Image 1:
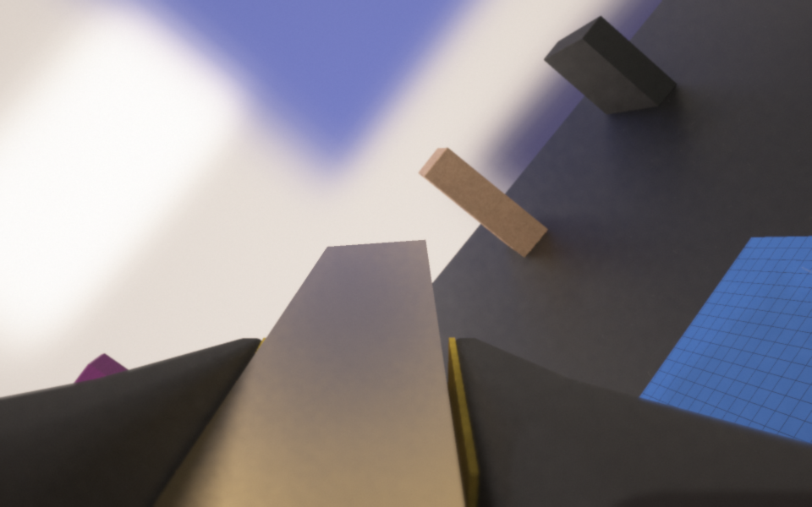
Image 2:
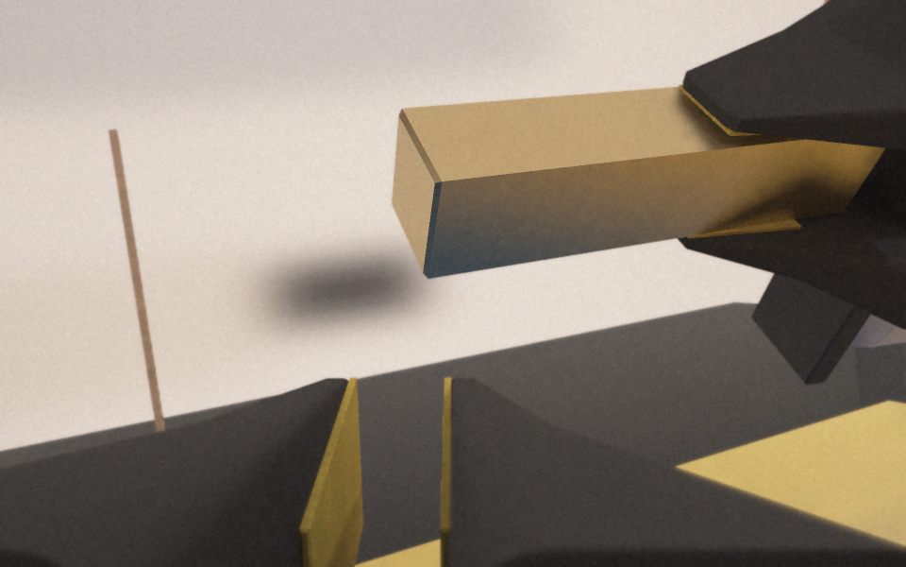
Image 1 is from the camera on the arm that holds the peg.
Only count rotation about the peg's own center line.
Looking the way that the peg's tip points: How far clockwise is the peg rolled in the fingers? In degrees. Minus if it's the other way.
-4
